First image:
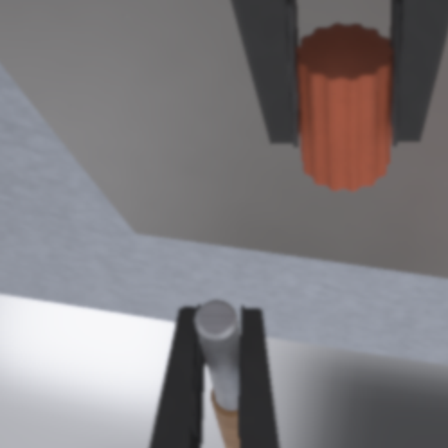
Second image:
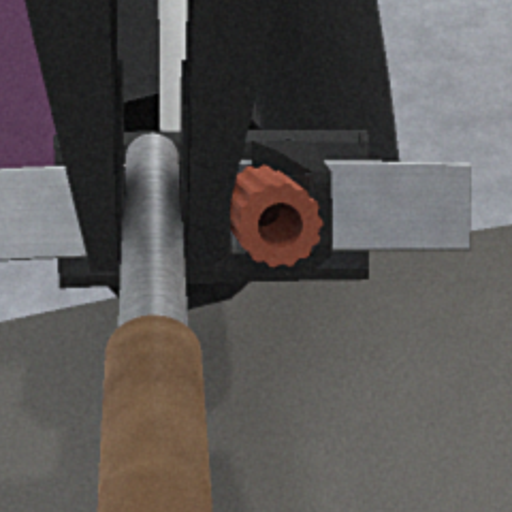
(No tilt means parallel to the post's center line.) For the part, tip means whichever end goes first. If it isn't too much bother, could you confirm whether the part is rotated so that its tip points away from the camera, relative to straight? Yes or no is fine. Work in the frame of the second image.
No
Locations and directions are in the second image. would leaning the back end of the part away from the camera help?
no
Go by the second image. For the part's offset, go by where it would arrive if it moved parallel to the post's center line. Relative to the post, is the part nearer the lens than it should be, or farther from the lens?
Farther
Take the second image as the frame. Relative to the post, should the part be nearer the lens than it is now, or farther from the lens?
Nearer
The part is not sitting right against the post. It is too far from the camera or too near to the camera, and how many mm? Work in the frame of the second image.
Too far from the camera, by 23 mm.
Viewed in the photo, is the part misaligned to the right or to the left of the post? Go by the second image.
Right
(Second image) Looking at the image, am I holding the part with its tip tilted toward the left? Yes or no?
No
